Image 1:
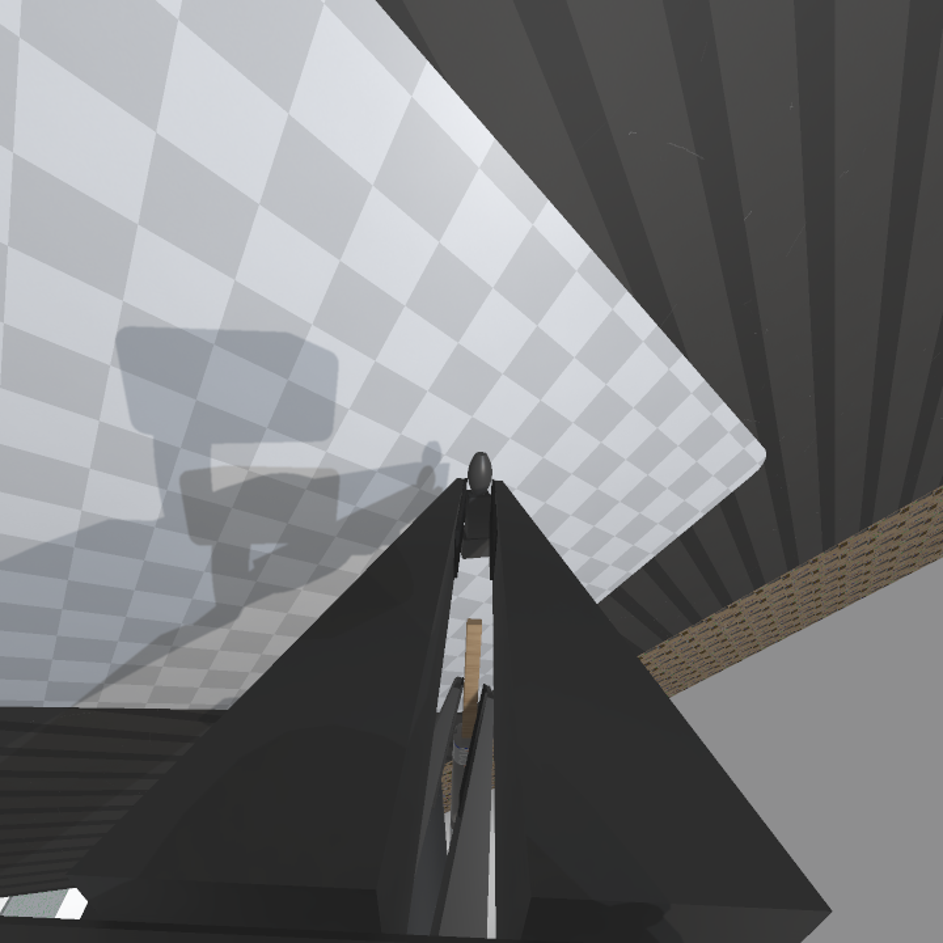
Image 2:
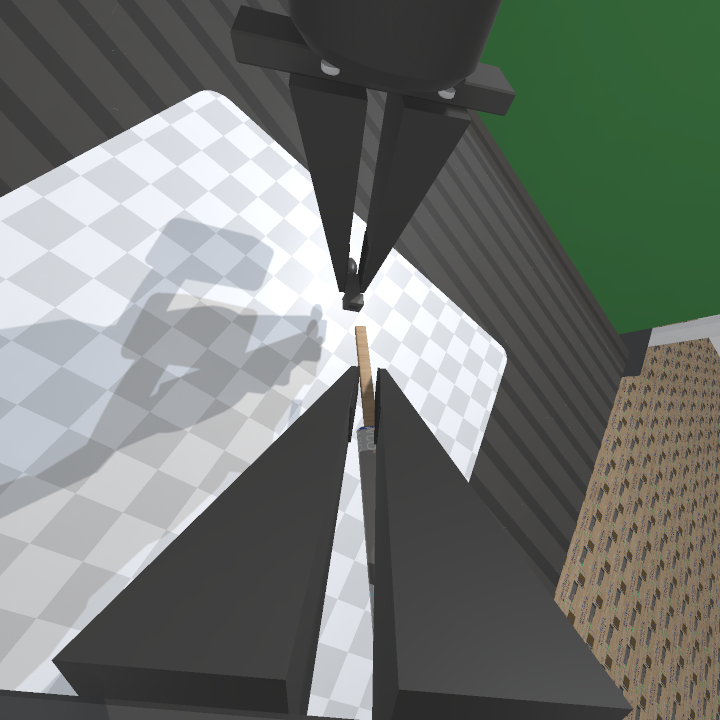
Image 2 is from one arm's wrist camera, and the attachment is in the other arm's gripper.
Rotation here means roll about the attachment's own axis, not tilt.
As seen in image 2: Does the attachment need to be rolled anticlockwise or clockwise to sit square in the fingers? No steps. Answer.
Anticlockwise

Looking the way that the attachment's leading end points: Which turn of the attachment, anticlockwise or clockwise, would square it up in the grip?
Clockwise

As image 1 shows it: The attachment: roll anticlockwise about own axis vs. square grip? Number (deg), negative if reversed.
+14

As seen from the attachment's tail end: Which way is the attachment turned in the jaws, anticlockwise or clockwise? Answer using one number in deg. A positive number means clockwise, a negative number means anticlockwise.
-14
